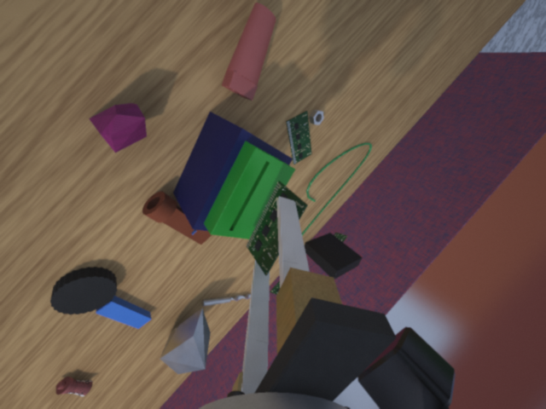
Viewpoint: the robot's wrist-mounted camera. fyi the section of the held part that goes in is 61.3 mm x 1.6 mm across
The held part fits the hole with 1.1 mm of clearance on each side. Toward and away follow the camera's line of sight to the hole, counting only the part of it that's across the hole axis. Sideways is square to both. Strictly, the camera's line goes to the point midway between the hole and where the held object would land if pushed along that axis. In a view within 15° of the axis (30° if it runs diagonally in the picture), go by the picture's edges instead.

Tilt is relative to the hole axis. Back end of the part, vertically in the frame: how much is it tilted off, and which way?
3°, down

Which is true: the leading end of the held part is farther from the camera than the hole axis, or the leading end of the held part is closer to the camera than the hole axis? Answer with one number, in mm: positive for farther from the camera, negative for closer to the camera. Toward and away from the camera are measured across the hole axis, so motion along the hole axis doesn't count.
10

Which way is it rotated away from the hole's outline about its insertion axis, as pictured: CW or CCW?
CCW

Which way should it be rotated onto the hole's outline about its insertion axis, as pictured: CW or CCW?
CW

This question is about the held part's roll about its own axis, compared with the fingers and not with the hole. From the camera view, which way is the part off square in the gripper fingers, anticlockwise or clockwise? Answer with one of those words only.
clockwise

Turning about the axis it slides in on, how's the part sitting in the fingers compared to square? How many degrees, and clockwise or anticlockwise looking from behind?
9 degrees clockwise

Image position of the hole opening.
(248, 197)

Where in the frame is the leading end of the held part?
(261, 215)

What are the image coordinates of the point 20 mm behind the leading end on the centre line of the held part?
(275, 231)

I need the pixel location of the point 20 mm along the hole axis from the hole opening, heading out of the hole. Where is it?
(262, 210)

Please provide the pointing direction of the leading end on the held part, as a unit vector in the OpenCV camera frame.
[-0.52, -0.54, 0.66]

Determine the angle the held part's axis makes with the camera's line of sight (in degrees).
49°

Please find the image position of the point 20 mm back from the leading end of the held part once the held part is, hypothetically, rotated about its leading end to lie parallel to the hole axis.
(276, 229)

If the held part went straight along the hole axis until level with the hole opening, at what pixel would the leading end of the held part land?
(253, 206)
